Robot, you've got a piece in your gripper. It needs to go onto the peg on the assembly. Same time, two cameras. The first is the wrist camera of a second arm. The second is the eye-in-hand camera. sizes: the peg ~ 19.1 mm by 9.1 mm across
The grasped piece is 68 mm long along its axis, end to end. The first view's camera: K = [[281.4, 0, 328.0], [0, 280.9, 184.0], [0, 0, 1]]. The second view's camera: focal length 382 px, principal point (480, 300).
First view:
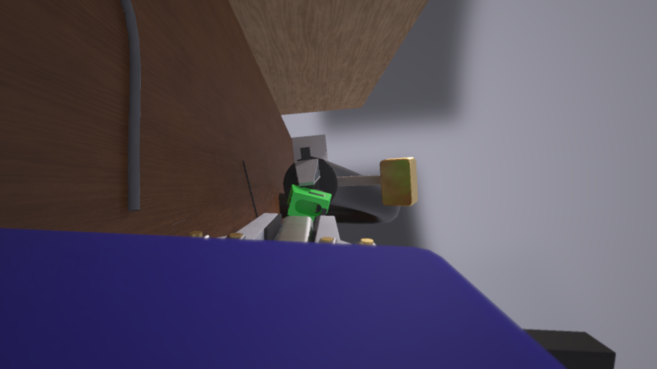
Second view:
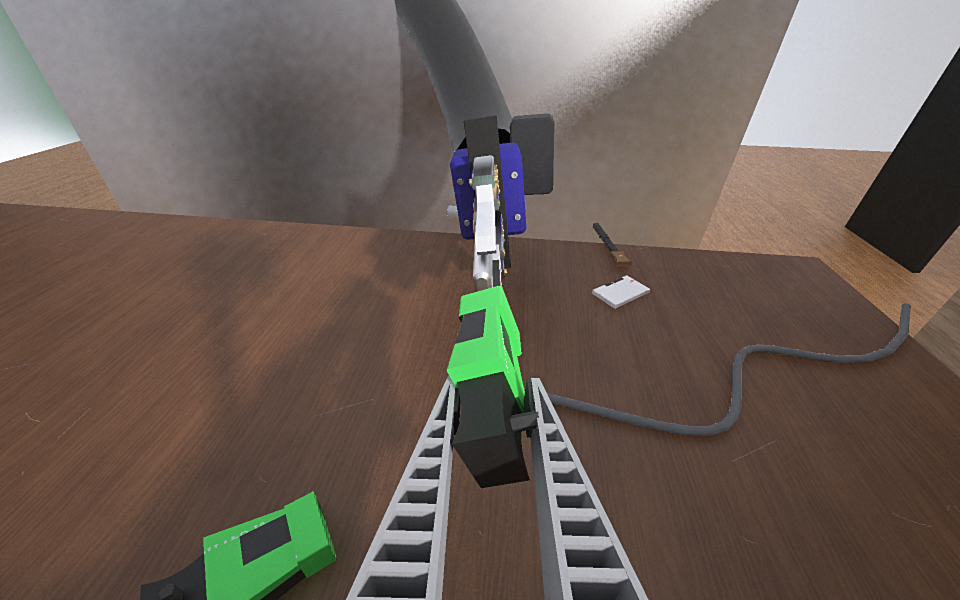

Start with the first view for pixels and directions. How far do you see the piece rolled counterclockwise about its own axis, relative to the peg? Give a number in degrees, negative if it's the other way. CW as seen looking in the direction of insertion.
+11.9
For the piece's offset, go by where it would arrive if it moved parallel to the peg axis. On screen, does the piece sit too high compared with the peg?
Yes
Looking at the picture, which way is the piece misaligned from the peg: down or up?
Up
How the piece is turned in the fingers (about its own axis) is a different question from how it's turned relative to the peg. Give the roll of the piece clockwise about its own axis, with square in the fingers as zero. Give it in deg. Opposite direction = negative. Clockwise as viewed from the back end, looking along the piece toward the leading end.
-20.9
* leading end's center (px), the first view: (308, 208)
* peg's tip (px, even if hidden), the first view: (298, 222)
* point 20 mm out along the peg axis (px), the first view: (299, 216)
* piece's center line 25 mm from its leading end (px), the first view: (309, 202)
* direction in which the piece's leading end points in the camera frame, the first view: [0.05, 0.09, -0.99]
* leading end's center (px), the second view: (491, 315)
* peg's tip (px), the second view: (482, 290)
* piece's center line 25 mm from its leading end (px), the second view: (491, 356)
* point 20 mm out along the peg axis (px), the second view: (482, 315)
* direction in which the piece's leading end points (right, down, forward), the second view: [0.02, -0.59, 0.81]
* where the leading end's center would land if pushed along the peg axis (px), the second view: (490, 279)
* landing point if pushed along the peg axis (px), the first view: (307, 215)
